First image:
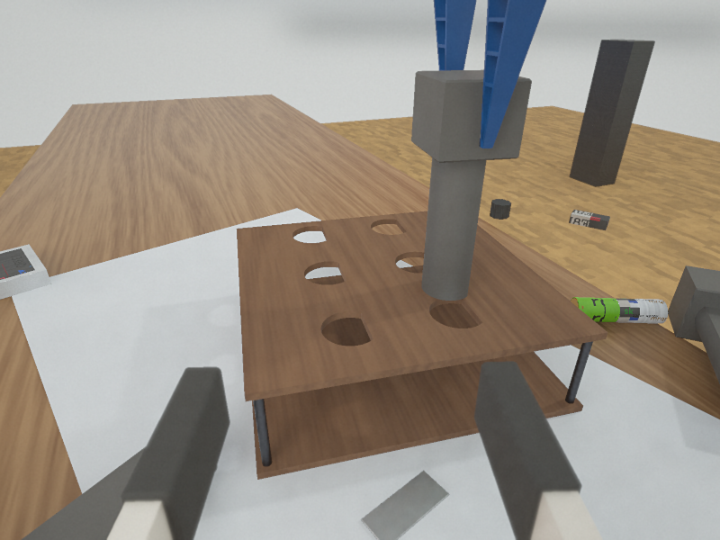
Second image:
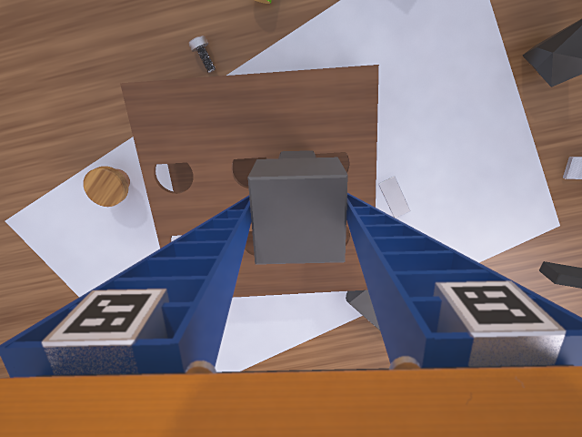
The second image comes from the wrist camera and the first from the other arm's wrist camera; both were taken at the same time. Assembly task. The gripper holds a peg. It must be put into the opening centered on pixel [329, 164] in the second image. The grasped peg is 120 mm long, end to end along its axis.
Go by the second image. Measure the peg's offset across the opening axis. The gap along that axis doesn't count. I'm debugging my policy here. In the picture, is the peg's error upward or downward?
Upward
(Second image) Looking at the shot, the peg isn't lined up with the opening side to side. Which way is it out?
Left
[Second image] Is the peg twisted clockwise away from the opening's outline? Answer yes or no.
Yes
